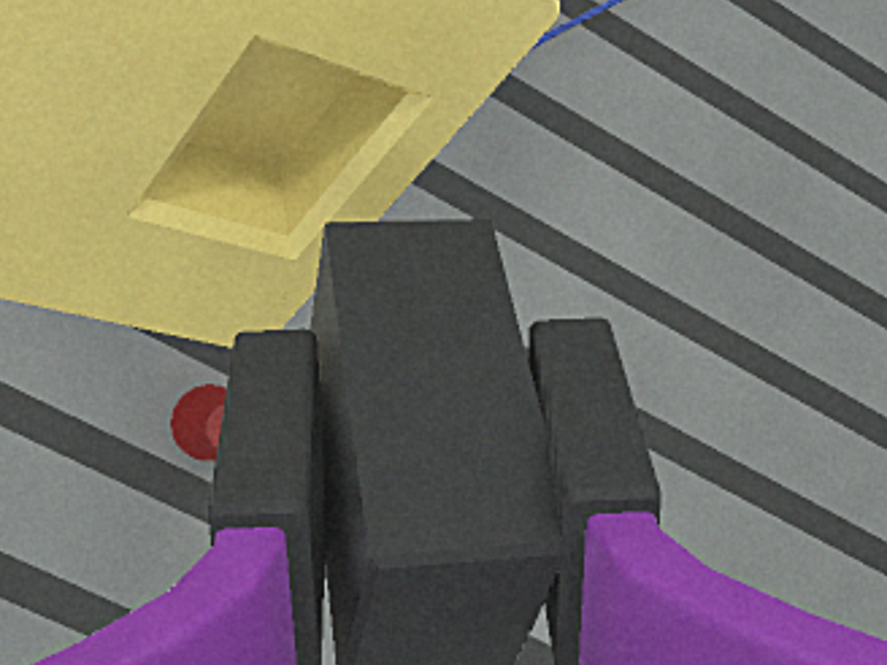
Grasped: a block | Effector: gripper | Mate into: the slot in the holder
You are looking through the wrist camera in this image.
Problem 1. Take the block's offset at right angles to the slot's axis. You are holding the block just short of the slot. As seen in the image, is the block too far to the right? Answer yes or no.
Yes

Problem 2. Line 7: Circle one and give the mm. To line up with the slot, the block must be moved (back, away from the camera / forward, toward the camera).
Forward, toward the camera, 6.9 mm

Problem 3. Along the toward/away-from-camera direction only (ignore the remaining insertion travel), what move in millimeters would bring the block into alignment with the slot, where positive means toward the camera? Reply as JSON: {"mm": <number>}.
{"mm": 6.9}

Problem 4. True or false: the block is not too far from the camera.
False

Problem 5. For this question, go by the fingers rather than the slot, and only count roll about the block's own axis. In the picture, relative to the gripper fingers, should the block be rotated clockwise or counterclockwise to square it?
It should be rotated counterclockwise.

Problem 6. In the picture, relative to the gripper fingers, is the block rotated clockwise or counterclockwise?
It's rotated clockwise.

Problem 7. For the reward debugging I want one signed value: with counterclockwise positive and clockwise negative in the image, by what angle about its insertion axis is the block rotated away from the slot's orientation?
25.3°

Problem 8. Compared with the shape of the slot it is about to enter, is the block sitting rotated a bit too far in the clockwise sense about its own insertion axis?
No

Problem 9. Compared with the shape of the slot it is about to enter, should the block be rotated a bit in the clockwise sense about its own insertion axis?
Yes
